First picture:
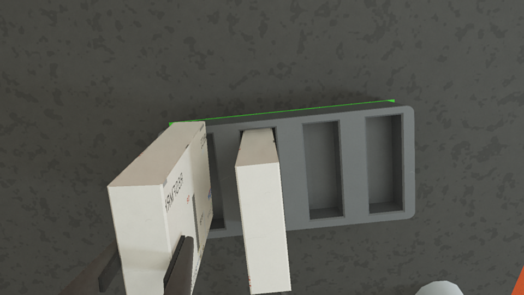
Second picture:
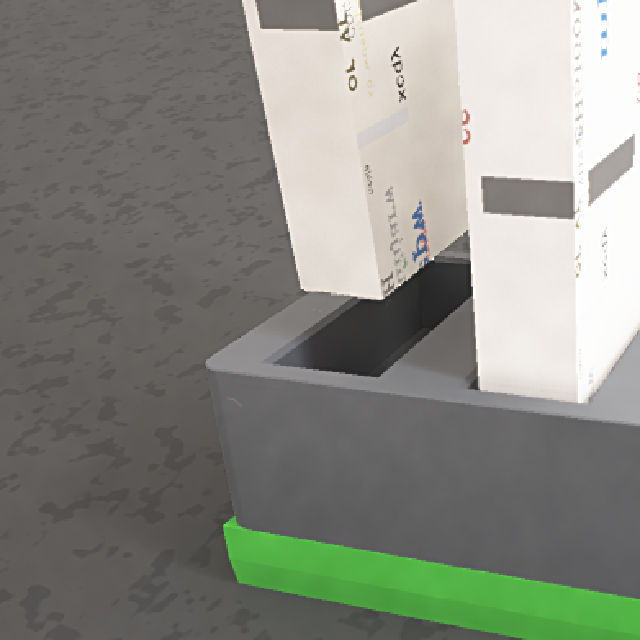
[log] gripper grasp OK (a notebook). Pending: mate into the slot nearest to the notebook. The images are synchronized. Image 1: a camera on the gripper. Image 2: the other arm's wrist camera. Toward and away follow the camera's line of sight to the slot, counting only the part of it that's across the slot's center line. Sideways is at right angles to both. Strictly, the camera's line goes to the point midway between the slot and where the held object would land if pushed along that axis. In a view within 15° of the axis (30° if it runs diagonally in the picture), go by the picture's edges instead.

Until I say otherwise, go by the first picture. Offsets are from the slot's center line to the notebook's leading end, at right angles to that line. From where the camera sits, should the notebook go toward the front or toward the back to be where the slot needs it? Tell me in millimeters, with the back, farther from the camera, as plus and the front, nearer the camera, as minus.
+12.6 mm
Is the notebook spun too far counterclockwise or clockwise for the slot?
Clockwise
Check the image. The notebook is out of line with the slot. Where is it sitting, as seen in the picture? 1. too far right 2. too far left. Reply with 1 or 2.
2
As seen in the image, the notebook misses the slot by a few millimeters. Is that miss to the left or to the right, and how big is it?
To the left, 10.8 mm
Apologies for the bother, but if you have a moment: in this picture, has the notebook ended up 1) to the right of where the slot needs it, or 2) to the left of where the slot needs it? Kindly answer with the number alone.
2
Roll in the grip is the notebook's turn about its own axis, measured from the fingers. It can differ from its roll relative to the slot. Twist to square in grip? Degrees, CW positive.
+4°
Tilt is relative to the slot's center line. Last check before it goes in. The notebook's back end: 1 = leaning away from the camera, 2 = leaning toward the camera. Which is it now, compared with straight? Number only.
1
